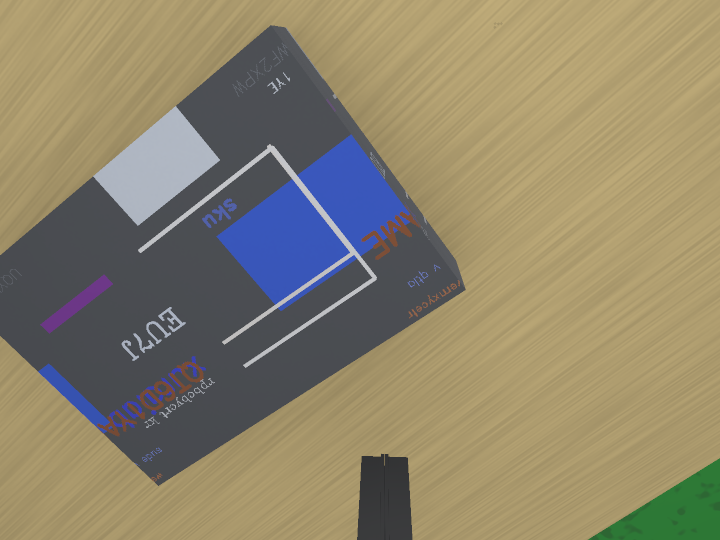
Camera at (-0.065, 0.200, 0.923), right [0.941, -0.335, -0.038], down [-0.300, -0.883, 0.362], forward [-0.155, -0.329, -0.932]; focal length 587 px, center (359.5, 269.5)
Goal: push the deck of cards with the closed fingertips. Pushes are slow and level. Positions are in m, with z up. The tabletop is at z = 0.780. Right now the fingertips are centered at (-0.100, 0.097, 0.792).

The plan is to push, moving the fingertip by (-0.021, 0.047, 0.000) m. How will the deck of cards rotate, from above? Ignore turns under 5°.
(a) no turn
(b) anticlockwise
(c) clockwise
c
